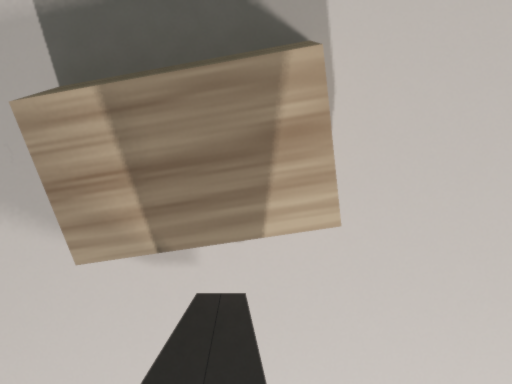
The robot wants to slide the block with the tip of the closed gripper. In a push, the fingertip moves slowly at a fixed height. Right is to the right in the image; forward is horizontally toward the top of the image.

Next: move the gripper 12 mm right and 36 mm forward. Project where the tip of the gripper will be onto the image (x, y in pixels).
(270, 170)

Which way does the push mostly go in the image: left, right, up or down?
up

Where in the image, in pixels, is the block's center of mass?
(192, 152)

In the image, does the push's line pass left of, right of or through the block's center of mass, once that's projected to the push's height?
Right of it

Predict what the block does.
It slides, and turns counterclockwise by about 25° (seen from above).

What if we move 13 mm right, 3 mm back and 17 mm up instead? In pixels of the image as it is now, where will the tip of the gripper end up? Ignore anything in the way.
(275, 365)

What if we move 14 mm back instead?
(223, 346)

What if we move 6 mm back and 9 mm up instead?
(219, 349)
